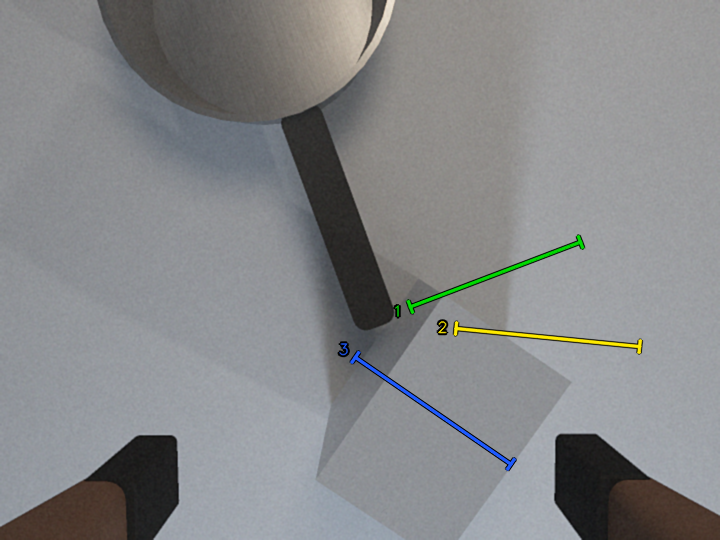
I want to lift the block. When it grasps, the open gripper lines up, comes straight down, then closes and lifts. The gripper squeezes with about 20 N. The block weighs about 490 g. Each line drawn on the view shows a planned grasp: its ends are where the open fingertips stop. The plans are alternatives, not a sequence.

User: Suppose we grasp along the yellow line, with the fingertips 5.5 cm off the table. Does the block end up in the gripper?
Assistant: No.

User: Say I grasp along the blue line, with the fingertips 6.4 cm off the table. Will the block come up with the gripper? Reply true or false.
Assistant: true
